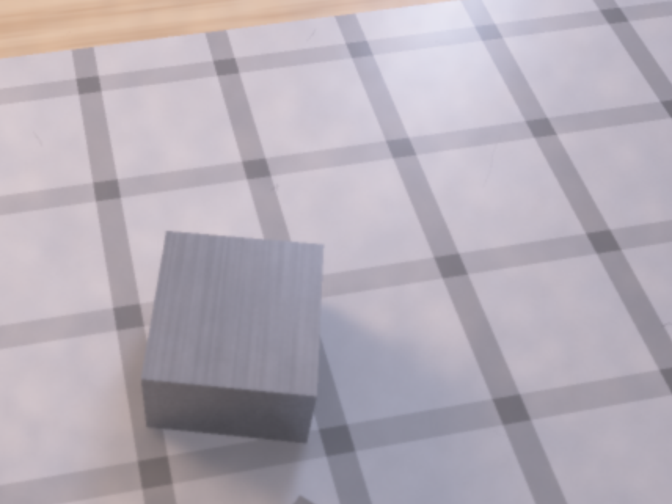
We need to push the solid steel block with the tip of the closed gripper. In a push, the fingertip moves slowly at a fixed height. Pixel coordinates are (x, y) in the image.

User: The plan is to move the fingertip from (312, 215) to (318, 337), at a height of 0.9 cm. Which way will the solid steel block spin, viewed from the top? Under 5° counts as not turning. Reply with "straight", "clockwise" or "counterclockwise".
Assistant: clockwise
